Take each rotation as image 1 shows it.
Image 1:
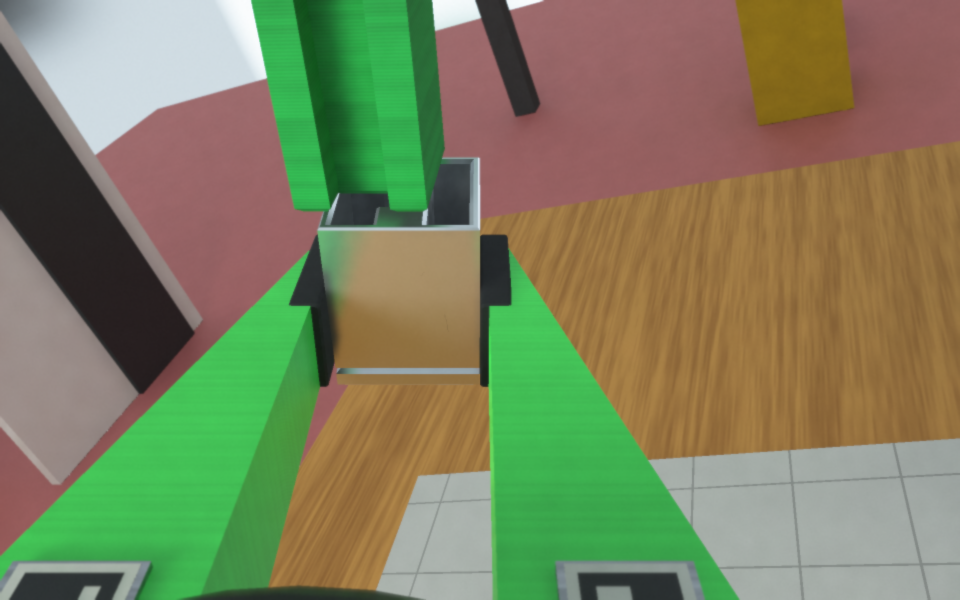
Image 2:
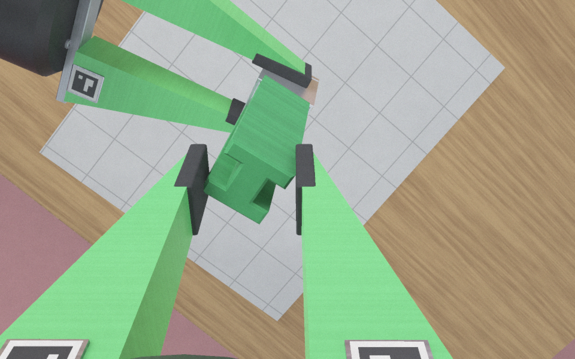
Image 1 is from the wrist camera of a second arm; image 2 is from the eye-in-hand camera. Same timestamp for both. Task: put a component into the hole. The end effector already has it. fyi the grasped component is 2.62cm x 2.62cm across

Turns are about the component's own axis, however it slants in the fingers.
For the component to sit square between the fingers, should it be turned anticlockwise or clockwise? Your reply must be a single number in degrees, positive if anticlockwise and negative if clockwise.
32.1
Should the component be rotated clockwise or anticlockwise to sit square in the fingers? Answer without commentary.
anticlockwise
